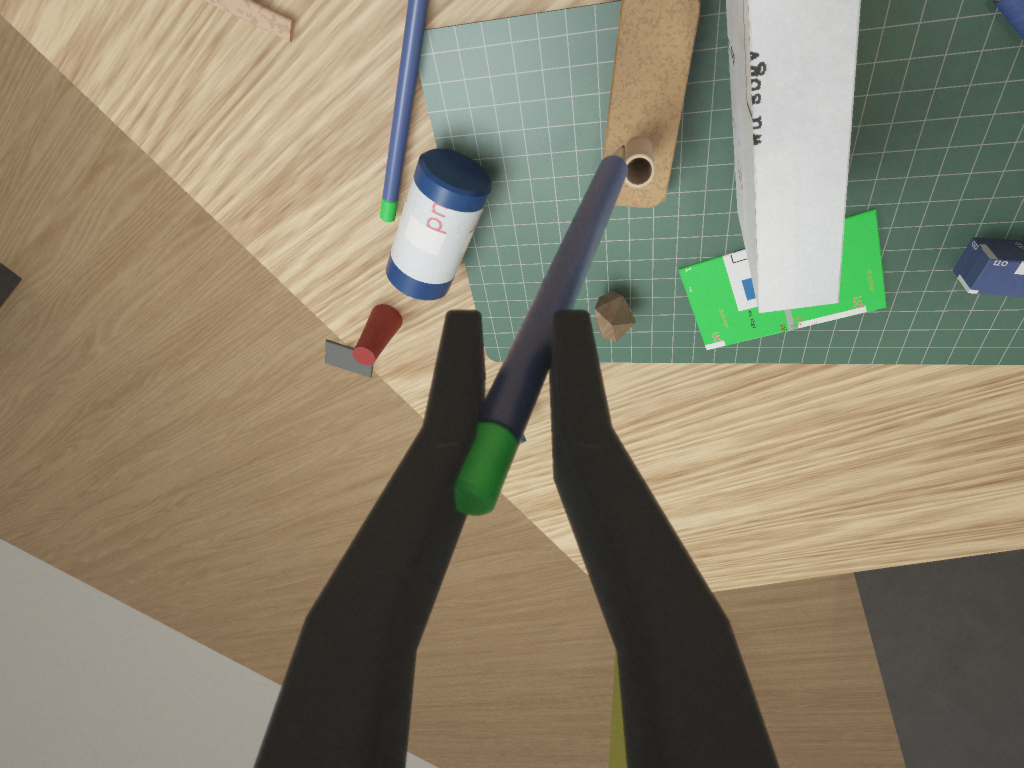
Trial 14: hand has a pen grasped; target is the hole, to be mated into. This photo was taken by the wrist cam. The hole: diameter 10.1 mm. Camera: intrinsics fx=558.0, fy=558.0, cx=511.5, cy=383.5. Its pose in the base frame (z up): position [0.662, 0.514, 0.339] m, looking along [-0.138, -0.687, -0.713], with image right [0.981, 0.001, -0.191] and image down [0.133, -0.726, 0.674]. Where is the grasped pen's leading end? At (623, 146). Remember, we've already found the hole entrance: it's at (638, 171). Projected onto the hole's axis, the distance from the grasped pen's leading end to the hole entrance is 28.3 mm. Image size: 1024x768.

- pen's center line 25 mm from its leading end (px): (609, 178)
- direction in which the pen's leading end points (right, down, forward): [0.31, -0.68, 0.66]
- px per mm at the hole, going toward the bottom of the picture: 2.7
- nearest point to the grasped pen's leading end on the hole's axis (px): (638, 188)
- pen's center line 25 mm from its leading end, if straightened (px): (621, 160)
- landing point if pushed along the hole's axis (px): (625, 133)

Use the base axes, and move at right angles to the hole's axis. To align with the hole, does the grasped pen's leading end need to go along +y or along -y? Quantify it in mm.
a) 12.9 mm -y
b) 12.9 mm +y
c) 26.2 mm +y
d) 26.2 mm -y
a

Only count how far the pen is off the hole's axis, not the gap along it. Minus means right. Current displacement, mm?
6.5 mm

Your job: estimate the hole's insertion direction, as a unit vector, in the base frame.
[0.00, -0.19, -0.98]

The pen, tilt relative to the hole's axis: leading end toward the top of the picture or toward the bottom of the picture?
up

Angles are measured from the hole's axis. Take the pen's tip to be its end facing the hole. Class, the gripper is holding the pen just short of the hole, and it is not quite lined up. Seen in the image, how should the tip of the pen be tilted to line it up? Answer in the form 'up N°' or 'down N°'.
down 13°

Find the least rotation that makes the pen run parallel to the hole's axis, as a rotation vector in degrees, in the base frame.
[-13, 7, -1]

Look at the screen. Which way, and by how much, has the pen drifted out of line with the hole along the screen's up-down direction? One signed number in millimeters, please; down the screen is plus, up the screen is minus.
-13.4 mm

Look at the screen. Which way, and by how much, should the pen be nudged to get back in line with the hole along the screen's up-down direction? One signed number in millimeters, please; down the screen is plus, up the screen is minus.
+13.4 mm

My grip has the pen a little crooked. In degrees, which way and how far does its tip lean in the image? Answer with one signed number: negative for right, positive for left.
-7°

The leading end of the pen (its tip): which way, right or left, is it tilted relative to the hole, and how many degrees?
Right, 7°
